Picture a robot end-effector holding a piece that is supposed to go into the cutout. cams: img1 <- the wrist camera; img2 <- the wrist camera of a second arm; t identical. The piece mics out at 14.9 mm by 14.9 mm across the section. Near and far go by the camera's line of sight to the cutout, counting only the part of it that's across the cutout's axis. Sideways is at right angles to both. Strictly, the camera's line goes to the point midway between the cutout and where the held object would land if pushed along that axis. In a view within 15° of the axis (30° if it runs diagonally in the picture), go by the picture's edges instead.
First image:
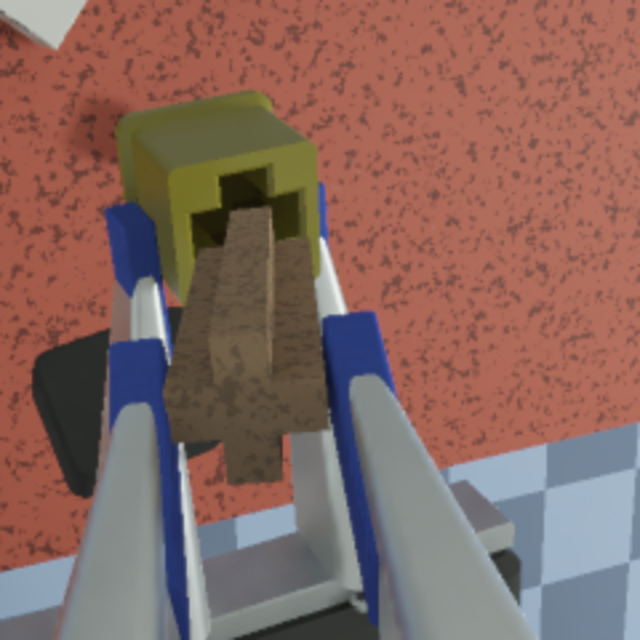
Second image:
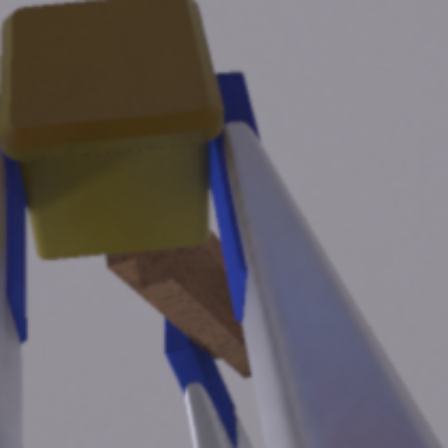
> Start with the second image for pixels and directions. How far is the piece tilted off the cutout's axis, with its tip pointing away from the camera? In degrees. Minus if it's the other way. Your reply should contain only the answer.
-12

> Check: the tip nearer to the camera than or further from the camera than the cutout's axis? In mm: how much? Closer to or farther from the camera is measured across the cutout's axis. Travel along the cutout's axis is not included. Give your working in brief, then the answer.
The second image: tip at (149, 237), cutout at (117, 186)
The first image: tip at (256, 262), cutout at (248, 227)
Let g be the gap along the axis, d the offset away from the second image's camera, and s the offset to the right in the second image
s ≈ 4.0 mm
In the second image it looks 8.0 mm out along the axis: 0.66 g - 0.75 d + 0.02 s = 8.0
In the first image it looks -2.5 mm across the axis (right is positive): 0.57 d - 0.82 s = -2.5
Solving: g = 13.6 mm, d = 1.4 mm
Final answer: further, 1.4 mm

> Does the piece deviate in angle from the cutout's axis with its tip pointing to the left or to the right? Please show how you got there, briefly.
Tip at (149, 237)
30 mm back along its center line: (216, 303)
If it were straight, that would be at (156, 346)
The difference has a component of 63.4 px to the right
At about 5.75 px/mm, that's 63.4 / 5.75 = 11.0 mm
Its tail end leans asin(11.0 / 30) = 22° that way, so its tip points to the left
Final answer: left

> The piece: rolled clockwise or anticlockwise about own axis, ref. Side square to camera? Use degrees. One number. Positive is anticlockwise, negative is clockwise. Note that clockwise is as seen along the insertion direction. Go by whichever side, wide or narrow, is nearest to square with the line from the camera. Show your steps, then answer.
Across its tip, its midline runs from (105, 251) to (195, 223)
Square to the camera, that would run from (114, 274) to (184, 202)
So it's rolled about 33° anticlockwise
Final answer: 33

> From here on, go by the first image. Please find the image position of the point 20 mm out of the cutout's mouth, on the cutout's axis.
(304, 283)

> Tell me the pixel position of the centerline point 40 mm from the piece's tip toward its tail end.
(249, 373)

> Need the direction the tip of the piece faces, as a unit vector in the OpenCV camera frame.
[0.06, -0.33, 0.94]

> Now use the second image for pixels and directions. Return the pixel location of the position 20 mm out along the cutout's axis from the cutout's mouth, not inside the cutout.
(125, 273)

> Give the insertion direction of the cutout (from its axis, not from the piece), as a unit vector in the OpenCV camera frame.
[-0.07, -0.74, -0.67]

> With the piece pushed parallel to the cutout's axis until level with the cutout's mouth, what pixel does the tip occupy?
(145, 177)

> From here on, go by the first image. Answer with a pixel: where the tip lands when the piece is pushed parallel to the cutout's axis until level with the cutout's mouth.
(221, 225)
